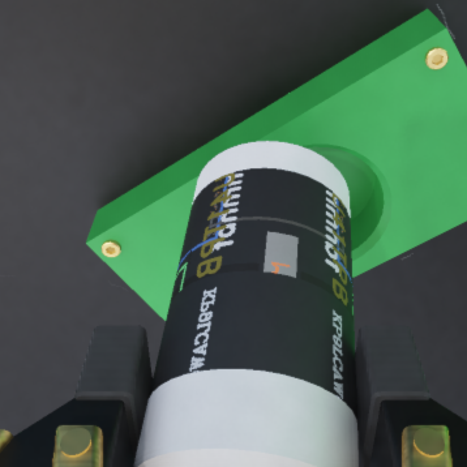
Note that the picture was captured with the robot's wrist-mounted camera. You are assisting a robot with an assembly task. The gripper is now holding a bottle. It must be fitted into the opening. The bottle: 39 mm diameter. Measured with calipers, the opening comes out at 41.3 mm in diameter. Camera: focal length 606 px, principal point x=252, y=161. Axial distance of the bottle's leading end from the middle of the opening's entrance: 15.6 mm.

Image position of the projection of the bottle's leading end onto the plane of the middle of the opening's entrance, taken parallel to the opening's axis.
x=270, y=163

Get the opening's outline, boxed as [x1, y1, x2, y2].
[244, 150, 385, 266]

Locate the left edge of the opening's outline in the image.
x=245, y=221

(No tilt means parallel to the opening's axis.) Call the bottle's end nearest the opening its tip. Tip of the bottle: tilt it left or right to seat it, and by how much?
Left by 8°

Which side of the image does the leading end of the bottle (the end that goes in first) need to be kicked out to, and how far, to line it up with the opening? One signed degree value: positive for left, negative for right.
8°

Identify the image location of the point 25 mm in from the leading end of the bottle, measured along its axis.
x=265, y=272

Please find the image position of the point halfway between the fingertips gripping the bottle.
x=252, y=371

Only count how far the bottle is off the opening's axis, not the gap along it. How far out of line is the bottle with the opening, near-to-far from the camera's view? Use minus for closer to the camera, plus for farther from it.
-18.5 mm

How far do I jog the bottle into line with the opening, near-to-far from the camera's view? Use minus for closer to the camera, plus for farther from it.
+18.5 mm

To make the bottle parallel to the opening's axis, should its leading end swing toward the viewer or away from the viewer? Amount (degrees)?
12° away

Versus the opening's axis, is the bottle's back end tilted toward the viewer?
no

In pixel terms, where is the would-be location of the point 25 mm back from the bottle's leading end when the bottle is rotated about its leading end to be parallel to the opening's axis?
x=277, y=255

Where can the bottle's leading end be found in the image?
x=272, y=193

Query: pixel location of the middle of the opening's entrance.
x=314, y=211
